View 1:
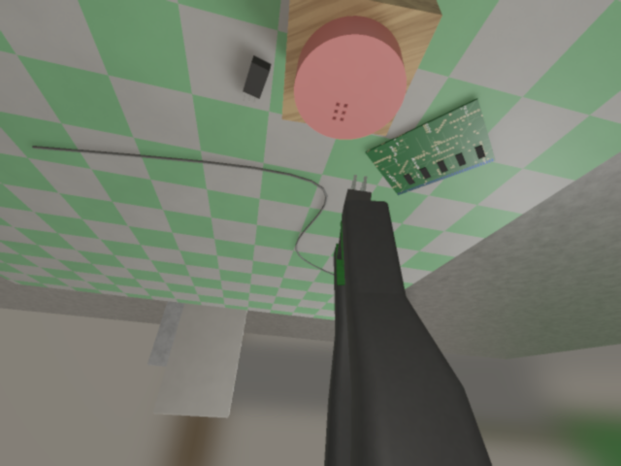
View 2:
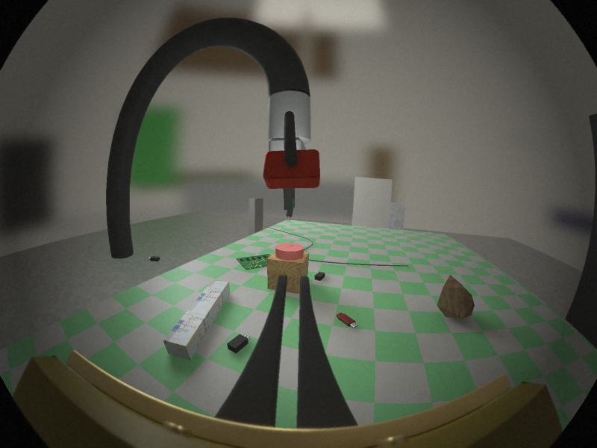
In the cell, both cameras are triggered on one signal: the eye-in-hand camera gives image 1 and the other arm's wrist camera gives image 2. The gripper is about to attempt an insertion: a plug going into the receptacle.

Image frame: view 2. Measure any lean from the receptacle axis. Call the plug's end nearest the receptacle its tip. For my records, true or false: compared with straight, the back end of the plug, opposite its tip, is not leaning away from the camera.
False

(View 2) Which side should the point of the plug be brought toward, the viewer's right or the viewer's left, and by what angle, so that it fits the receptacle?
The viewer's right, 6.6°

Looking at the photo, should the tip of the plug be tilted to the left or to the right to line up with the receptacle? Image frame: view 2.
To the right.

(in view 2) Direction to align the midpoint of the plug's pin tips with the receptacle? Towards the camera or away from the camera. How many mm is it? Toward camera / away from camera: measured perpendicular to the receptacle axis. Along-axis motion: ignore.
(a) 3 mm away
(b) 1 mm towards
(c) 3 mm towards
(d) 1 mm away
d

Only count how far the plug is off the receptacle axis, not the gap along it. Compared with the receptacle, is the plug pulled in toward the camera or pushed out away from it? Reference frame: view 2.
Pulled in
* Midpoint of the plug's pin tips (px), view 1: [358, 182]
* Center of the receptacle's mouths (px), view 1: [339, 112]
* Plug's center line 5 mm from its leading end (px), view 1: [357, 193]
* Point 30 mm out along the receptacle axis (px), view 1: [339, 162]
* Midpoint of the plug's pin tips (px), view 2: [288, 220]
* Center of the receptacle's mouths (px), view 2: [291, 245]
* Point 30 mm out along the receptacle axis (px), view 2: [292, 227]
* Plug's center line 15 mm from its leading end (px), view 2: [289, 211]
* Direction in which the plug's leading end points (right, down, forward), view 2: [-0.15, 0.99, 0.08]
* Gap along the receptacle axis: 41 mm
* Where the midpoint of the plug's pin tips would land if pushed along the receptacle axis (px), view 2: [287, 245]
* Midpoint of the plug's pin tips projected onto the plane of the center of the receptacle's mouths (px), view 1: [355, 109]
